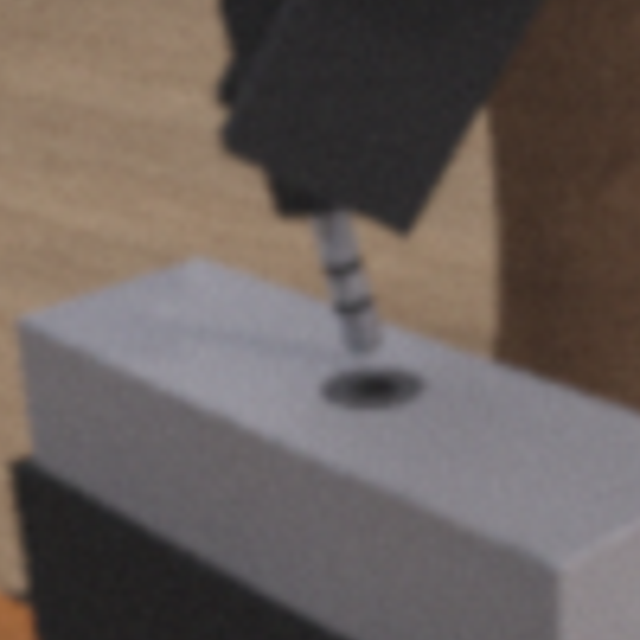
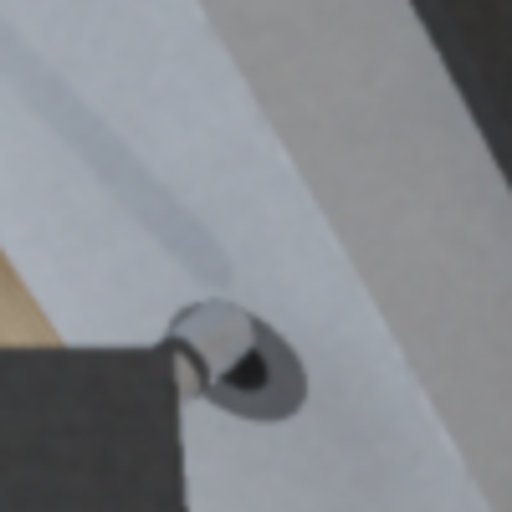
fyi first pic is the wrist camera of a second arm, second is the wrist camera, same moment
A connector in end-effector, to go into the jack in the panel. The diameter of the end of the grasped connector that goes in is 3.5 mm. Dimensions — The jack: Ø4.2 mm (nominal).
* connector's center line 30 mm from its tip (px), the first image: [275, 16]
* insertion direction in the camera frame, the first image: [0.04, 0.93, 0.37]
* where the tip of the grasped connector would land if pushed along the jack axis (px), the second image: [244, 303]
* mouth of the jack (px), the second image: [236, 362]
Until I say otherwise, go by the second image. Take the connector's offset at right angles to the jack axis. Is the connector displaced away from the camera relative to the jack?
No
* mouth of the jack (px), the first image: [372, 387]
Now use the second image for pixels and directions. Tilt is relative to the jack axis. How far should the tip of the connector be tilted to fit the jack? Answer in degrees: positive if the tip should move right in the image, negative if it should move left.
-11°
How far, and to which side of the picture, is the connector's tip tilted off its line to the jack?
11° to the right
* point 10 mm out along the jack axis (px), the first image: [366, 275]
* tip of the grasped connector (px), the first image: [366, 350]
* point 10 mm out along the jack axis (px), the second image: [152, 485]
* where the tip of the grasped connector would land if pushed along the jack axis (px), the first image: [366, 365]
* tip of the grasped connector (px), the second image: [233, 319]
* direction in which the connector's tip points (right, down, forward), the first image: [0.24, 0.90, 0.36]
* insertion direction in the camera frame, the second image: [0.51, -0.66, 0.55]
